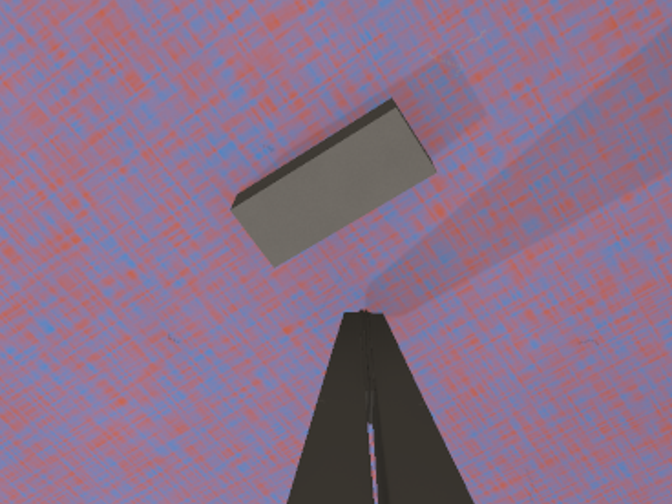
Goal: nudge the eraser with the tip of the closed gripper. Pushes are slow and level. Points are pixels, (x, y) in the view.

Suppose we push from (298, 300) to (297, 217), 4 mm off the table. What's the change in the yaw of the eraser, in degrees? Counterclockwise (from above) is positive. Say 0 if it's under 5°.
-22
